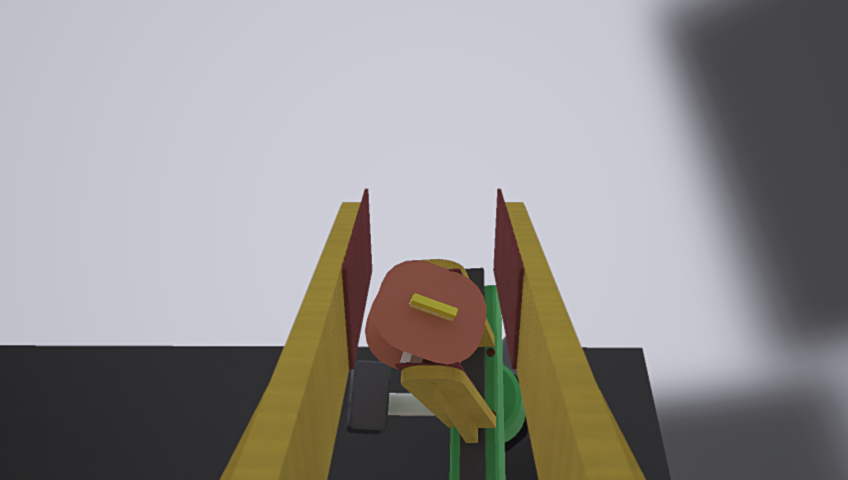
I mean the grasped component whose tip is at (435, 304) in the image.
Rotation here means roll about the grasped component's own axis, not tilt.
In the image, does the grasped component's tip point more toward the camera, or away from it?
toward
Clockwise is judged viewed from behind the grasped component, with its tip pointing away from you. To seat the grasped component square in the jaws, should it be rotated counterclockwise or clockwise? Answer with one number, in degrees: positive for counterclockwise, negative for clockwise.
-14
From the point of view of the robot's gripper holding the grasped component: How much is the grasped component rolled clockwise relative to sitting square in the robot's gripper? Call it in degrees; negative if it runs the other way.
-14
